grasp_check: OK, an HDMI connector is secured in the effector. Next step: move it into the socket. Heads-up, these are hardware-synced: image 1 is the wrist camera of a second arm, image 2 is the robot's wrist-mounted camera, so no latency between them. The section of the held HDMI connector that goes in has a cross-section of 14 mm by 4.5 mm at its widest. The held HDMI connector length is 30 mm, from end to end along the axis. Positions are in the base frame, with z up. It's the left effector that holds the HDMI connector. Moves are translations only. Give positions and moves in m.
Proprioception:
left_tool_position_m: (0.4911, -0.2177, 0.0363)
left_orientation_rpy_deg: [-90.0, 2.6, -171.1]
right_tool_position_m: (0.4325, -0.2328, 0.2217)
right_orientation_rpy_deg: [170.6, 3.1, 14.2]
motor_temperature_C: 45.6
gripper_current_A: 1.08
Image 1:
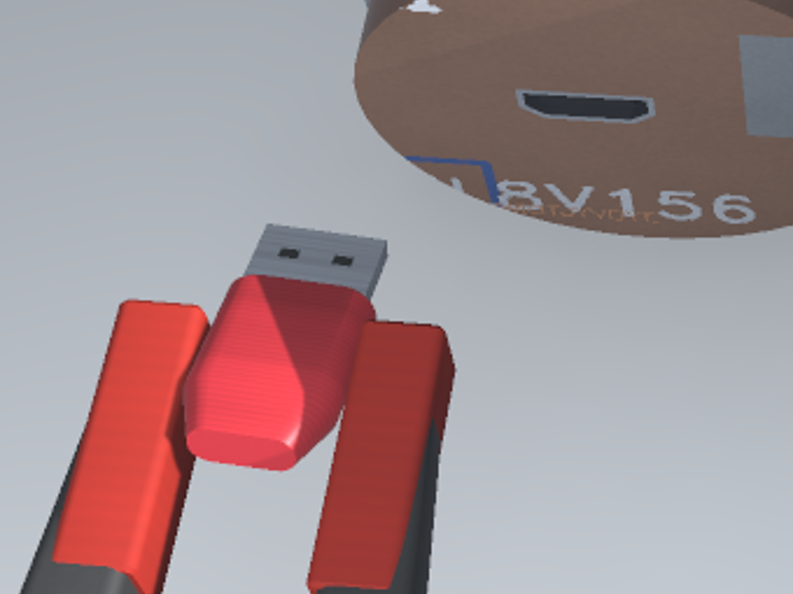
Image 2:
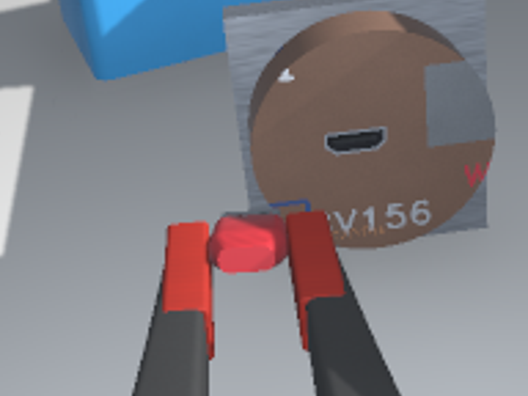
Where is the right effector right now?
(0.4325, -0.2328, 0.2217)
